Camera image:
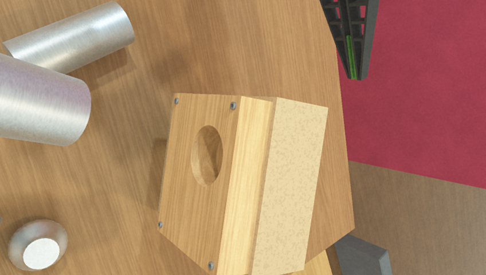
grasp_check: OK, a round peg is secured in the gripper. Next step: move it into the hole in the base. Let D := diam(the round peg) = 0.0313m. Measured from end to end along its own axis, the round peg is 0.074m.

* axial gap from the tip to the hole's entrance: 74.5 mm
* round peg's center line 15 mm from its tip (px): [35, 104]
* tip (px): [69, 112]
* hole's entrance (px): [205, 155]

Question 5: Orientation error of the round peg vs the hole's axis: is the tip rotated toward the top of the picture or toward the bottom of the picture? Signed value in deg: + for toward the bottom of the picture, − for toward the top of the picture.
6

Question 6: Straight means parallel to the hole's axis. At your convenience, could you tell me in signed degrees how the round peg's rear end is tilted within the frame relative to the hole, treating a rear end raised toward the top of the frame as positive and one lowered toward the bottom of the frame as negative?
+6°

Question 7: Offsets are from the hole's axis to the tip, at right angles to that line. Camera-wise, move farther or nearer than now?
Farther

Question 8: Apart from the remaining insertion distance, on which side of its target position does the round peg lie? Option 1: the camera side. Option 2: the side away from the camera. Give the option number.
1

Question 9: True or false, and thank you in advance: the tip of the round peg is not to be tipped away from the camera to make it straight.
True

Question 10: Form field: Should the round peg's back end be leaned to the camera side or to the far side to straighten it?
The back end should be leaned 21° to the far side.
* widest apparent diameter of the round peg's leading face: 69 px
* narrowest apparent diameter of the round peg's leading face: 38 px
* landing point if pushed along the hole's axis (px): [209, 128]
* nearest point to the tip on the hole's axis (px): [65, 147]
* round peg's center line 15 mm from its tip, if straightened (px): [30, 107]
